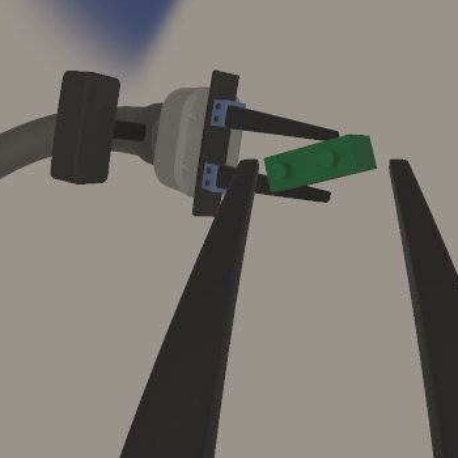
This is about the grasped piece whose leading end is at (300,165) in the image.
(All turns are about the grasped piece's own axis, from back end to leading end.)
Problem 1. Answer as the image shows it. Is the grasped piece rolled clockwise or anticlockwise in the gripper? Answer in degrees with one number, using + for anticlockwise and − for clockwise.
21.9
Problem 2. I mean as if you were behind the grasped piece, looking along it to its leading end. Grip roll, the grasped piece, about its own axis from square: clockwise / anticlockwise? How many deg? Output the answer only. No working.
Clockwise, 21.9°
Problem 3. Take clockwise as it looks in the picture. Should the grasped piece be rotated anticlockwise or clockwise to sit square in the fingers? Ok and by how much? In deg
Clockwise, 21.9°
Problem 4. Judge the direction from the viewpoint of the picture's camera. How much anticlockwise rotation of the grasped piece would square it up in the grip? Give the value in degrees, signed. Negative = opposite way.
-21.9
